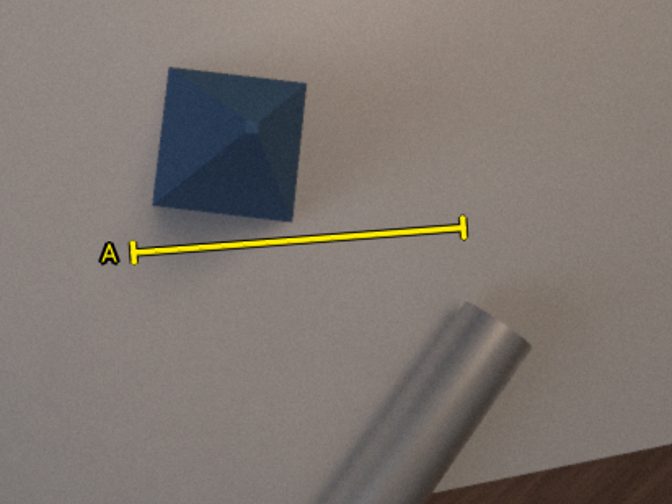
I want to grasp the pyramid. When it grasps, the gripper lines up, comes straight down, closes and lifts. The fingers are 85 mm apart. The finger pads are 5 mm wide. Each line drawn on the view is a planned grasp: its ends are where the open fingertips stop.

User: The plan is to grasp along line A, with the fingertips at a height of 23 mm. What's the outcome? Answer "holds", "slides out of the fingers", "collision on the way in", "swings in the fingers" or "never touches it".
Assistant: never touches it
